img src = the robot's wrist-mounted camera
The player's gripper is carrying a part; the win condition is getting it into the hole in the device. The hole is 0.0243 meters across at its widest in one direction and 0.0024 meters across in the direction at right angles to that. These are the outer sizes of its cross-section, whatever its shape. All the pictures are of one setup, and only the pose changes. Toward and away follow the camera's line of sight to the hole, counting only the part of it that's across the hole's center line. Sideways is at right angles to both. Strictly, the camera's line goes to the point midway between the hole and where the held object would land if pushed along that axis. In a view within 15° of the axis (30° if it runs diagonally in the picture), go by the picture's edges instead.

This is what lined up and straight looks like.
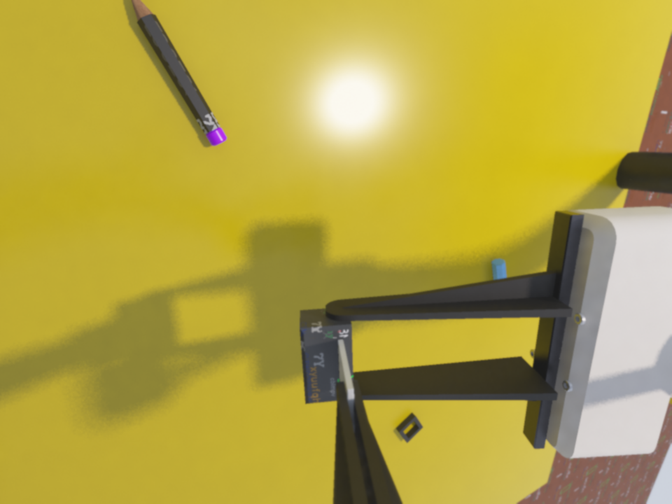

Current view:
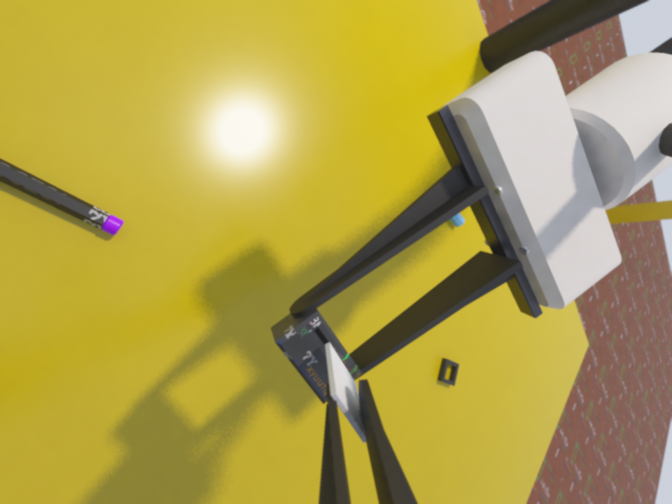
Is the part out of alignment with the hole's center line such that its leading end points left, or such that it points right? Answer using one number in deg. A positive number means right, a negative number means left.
14
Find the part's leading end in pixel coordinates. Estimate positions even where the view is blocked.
(340, 363)
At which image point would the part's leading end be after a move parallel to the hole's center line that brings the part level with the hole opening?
(338, 360)
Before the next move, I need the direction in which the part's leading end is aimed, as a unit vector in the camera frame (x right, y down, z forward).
[-0.09, -0.27, 0.96]

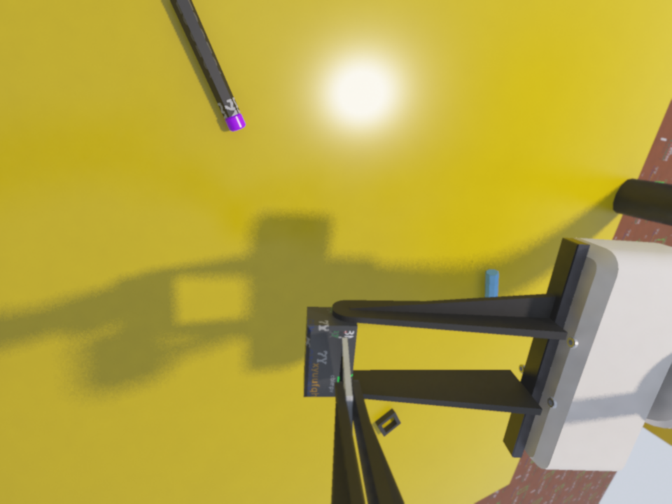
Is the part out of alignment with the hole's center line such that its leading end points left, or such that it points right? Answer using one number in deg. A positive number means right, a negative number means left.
4
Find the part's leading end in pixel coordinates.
(345, 360)
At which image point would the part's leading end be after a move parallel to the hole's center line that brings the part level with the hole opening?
(344, 353)
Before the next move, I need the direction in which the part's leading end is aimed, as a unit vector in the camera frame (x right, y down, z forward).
[-0.02, -0.38, 0.92]

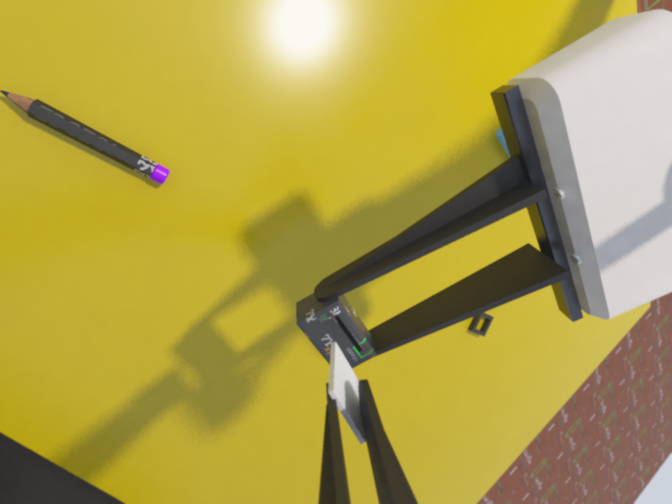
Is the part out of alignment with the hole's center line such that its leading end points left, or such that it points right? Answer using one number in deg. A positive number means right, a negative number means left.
6
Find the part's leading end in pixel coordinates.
(346, 364)
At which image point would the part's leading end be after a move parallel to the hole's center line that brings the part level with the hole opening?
(342, 345)
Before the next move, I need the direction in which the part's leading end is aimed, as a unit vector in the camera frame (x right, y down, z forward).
[0.02, -0.26, 0.97]

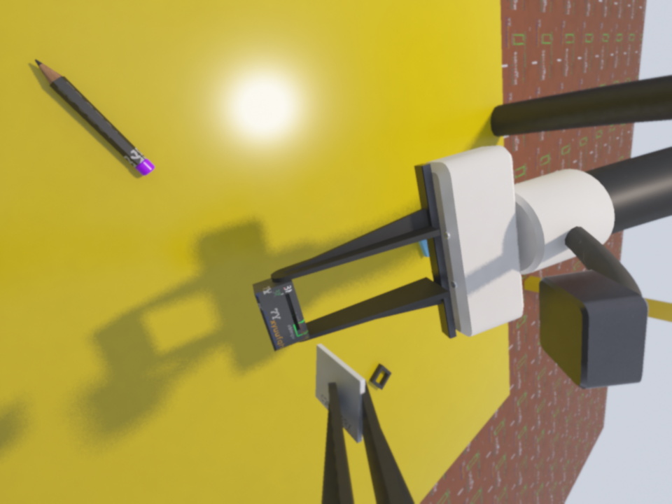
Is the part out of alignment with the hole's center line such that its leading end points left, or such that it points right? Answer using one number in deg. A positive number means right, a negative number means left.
-14
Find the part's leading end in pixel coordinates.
(317, 370)
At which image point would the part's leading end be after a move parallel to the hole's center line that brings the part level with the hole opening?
(294, 317)
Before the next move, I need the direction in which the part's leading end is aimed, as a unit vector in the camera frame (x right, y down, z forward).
[-0.52, -0.16, 0.84]

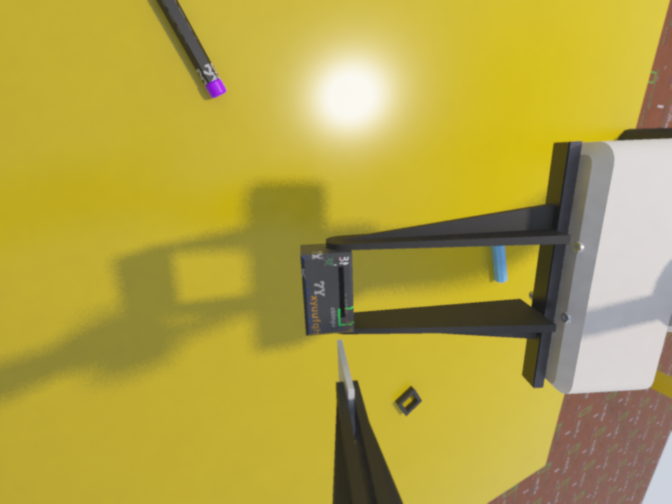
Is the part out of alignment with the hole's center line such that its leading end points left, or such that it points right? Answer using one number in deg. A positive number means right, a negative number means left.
-1
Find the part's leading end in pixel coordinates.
(340, 363)
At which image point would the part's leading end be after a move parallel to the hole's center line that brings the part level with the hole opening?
(338, 351)
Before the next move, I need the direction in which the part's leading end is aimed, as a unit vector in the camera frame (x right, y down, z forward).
[-0.11, -0.27, 0.96]

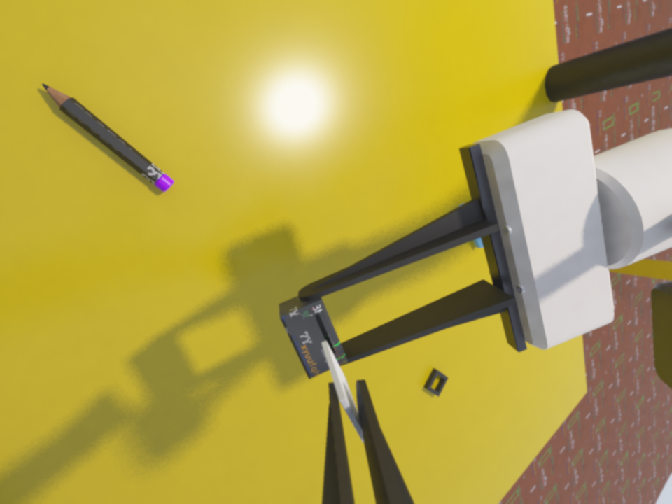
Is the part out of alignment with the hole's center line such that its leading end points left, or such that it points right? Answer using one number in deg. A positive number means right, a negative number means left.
-1
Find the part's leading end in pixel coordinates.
(334, 361)
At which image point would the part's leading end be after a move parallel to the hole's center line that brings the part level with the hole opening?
(325, 335)
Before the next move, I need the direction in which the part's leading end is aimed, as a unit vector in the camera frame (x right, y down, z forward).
[-0.23, -0.37, 0.90]

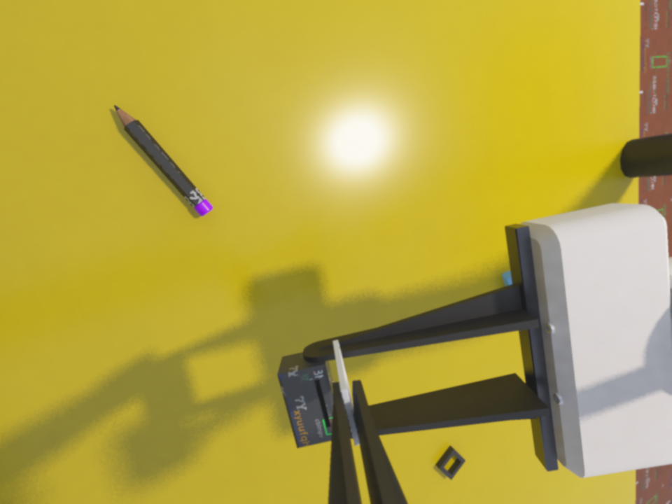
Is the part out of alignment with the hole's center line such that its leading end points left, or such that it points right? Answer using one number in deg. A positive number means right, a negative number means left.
-3
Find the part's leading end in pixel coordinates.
(341, 363)
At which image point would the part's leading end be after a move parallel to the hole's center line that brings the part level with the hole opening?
(340, 360)
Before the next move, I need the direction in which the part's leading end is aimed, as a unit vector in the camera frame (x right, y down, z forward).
[-0.09, -0.27, 0.96]
